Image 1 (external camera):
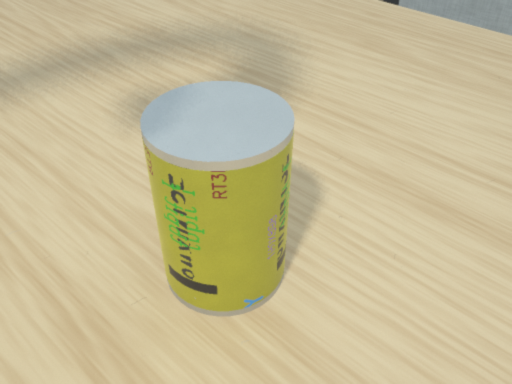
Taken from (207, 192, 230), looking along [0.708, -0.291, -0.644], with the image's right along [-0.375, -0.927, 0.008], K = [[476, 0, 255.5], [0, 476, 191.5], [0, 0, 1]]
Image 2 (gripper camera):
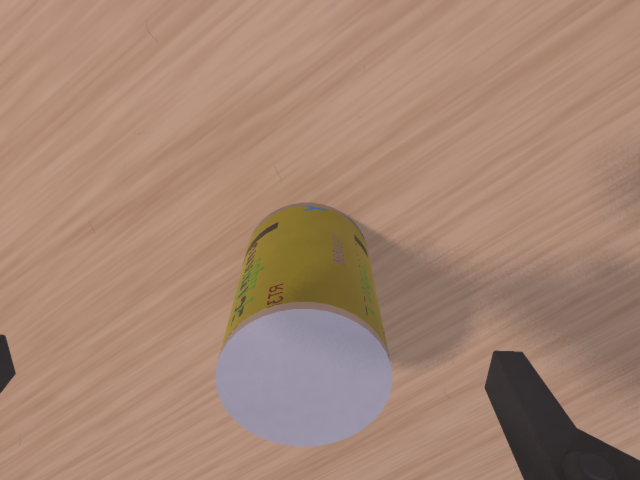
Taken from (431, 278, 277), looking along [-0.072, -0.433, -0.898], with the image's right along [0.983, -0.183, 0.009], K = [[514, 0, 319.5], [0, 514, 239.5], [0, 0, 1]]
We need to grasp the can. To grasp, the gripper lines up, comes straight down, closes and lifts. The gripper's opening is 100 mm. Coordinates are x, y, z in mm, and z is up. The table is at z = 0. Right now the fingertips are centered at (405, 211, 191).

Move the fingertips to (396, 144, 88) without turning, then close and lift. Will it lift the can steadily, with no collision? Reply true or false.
true

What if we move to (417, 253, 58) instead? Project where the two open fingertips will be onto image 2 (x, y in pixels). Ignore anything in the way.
(167, 56) and (414, 68)

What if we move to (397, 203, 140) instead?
(89, 272) and (414, 283)

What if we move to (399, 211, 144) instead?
(77, 254) and (419, 266)

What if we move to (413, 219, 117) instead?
(142, 188) and (443, 201)
